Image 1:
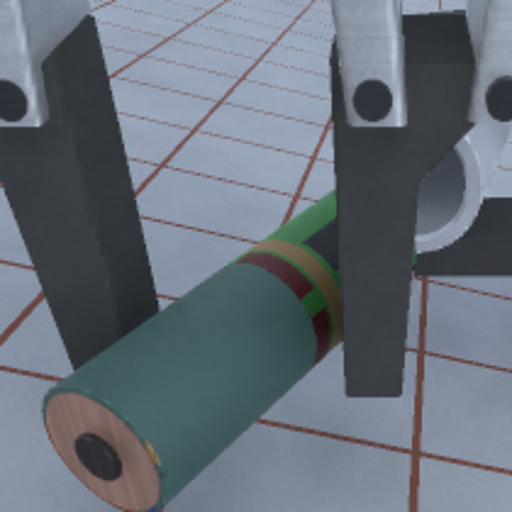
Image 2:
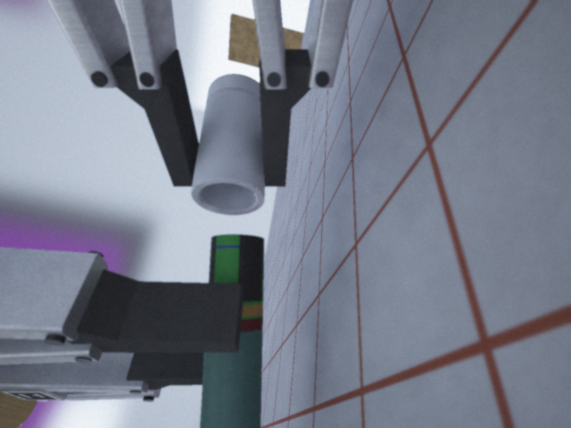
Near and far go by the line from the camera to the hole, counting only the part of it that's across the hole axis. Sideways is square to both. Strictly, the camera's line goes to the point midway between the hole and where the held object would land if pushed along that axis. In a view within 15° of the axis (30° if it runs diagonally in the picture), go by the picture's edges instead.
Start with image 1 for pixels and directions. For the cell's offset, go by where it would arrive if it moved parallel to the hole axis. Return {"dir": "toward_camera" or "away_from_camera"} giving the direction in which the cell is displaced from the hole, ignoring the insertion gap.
{"dir": "away_from_camera"}
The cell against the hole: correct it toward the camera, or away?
toward the camera
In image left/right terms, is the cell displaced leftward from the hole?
Yes
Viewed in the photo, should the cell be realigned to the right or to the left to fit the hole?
Right
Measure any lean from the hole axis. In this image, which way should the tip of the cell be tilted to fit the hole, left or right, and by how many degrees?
Left, 13 degrees
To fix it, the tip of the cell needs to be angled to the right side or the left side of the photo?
It needs to be angled to the left side.
